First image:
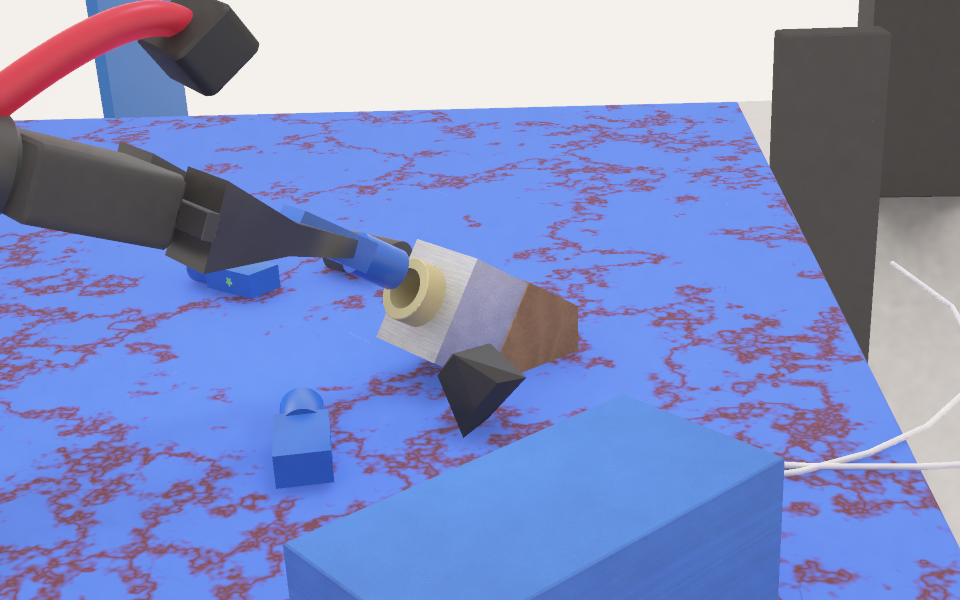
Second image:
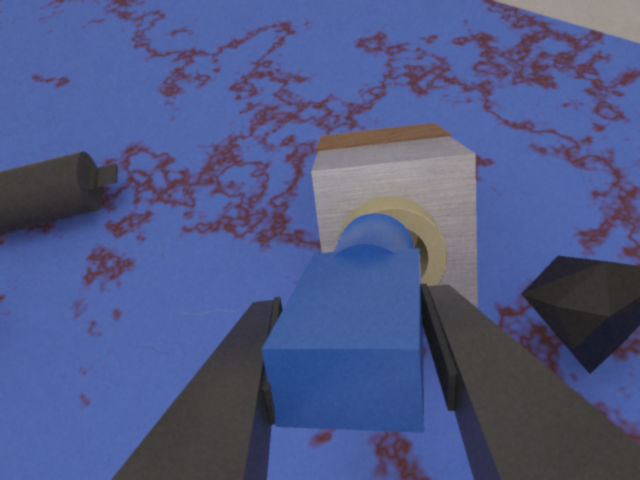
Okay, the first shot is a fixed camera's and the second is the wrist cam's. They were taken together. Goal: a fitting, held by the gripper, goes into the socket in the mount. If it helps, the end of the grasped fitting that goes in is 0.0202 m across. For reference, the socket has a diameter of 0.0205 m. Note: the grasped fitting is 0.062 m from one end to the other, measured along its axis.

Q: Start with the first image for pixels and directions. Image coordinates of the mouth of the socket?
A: (404, 288)
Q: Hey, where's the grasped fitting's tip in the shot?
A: (396, 270)
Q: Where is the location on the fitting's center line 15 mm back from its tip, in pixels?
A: (371, 259)
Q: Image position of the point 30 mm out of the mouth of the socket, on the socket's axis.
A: (358, 268)
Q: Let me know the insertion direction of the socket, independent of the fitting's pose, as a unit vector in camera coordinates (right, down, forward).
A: [0.67, 0.30, 0.68]
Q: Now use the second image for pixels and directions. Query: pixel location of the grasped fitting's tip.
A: (376, 247)
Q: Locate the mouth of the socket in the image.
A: (392, 260)
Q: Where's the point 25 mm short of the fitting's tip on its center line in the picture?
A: (366, 287)
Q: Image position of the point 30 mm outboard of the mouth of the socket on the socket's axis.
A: (403, 309)
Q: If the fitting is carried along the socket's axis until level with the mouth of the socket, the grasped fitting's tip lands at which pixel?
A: (374, 241)
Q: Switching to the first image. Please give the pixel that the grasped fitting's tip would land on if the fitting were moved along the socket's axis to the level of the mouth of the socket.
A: (404, 274)
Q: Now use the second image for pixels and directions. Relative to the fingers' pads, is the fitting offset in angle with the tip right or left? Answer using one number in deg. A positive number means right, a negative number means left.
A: 10
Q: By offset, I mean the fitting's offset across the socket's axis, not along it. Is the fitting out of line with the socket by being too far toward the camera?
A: Yes
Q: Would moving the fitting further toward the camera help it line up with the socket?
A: No
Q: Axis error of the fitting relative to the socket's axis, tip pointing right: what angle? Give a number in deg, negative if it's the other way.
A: 8
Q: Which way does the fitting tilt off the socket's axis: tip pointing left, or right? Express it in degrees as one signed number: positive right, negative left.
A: 8
